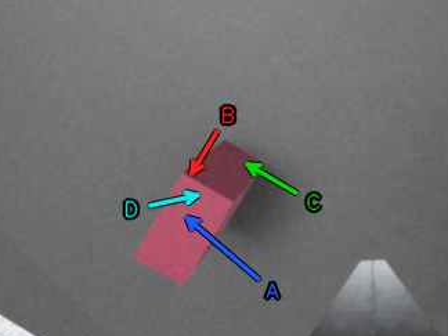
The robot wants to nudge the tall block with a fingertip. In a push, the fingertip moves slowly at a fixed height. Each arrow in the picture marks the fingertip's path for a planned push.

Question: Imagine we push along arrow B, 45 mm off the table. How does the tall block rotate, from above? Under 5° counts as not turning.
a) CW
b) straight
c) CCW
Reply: c
